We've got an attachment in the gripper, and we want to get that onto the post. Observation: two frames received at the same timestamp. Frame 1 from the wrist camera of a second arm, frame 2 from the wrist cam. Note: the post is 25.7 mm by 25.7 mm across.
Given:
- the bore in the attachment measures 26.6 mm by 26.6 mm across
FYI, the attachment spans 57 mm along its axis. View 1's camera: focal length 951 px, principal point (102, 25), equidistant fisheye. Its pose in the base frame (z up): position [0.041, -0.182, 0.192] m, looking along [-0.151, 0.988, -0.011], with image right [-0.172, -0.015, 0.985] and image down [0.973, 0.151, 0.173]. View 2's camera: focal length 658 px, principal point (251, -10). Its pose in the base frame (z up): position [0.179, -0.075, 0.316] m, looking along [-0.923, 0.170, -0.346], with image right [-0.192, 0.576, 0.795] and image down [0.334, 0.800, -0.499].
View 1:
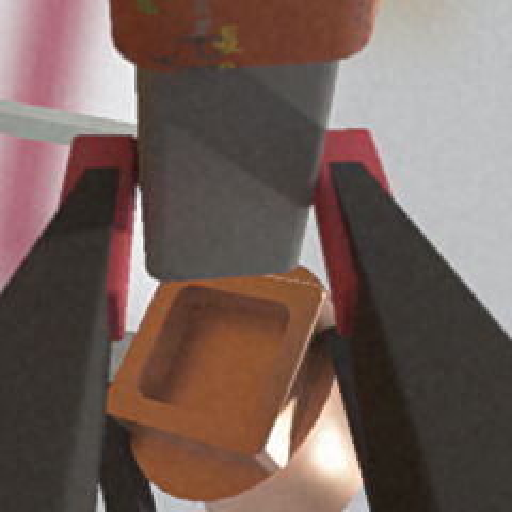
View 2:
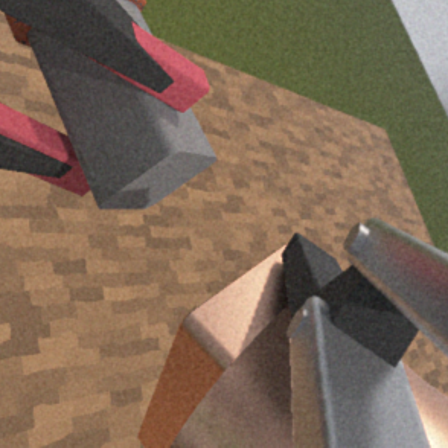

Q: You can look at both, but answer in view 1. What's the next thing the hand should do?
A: Tilt the attachment's back end 22° left, pivoting on its leading end. Twist it 29° clockwise, as seen from its back end. Shift the attachment 1.6 mm left and 7.4 mm away from the camera. Then guide it straight on.

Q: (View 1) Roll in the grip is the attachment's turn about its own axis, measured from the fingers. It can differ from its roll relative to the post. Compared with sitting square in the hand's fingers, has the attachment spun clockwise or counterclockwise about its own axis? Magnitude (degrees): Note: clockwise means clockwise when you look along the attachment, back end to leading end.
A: counterclockwise, 29°

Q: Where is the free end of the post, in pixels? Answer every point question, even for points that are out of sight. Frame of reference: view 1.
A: (216, 213)

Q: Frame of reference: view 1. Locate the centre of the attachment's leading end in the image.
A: (212, 350)

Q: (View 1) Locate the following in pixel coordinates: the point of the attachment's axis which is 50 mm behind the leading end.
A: (281, 433)

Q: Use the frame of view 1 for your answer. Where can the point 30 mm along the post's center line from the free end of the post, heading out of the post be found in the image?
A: (209, 298)

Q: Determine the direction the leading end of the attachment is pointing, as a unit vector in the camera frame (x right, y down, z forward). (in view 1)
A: [-0.42, -0.67, -0.62]

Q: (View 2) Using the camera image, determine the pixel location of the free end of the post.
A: (160, 182)

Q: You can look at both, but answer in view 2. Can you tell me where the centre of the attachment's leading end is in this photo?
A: (217, 334)

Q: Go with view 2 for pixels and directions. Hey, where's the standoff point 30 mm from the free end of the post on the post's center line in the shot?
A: (213, 294)

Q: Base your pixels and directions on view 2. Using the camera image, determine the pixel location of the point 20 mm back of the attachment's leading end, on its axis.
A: (286, 406)

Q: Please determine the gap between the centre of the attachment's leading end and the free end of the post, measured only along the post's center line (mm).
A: 38.4 mm

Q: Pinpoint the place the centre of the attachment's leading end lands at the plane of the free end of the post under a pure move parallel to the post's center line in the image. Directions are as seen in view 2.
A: (146, 180)

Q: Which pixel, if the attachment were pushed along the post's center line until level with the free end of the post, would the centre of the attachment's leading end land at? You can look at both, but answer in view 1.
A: (222, 250)

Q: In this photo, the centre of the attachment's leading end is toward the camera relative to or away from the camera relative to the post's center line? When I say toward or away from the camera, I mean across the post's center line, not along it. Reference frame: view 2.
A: toward
